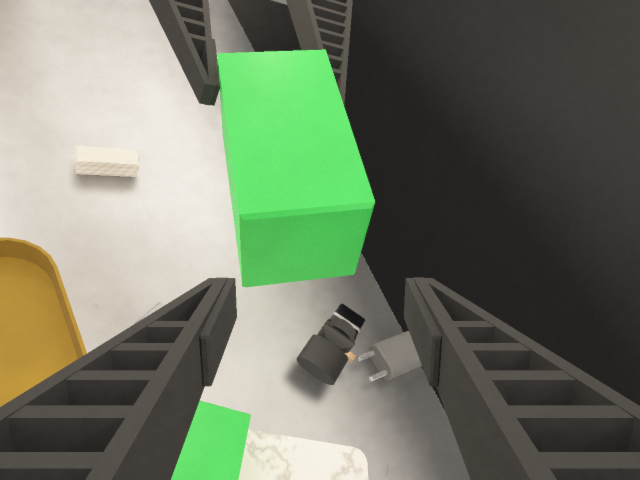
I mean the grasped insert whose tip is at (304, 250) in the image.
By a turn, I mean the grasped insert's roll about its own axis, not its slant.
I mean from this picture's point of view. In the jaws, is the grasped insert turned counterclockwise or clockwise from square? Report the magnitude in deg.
counterclockwise, 17 degrees
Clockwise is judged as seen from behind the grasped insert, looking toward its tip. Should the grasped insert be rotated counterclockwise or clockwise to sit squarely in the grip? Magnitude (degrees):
counterclockwise, 17 degrees
